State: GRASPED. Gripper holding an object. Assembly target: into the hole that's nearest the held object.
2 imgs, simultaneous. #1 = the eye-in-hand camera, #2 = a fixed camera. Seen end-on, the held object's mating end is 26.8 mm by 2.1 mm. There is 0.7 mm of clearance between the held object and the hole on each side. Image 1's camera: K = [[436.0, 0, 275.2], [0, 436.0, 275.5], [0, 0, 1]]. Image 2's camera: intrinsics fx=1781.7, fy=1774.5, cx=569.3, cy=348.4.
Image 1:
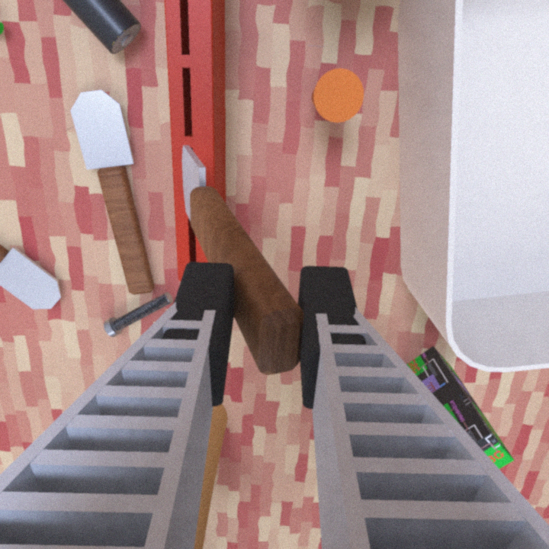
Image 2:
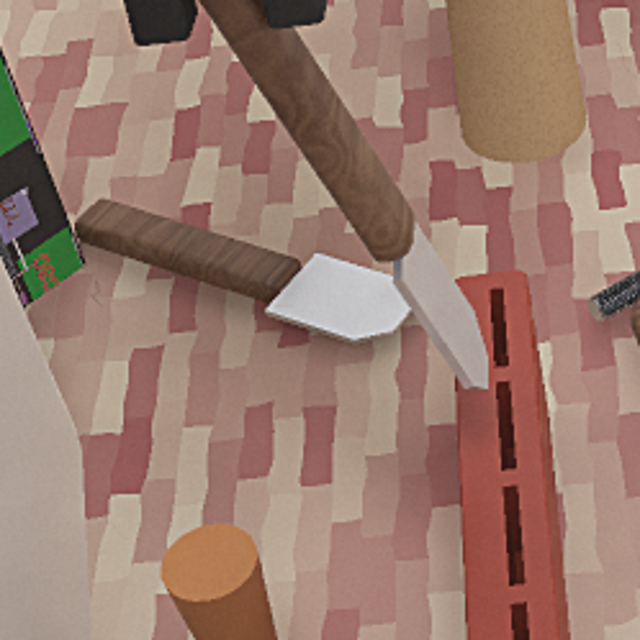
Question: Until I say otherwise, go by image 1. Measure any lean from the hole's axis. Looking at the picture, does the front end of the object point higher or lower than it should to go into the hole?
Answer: higher
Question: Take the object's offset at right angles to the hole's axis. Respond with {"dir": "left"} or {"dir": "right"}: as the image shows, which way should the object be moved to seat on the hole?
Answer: {"dir": "left"}
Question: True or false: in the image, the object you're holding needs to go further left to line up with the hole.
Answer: True
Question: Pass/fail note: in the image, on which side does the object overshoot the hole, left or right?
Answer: Right
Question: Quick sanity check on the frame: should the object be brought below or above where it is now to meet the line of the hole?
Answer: Below
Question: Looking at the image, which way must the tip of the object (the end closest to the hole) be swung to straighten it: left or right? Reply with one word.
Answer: right
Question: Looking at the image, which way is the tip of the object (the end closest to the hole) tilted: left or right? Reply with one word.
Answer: left
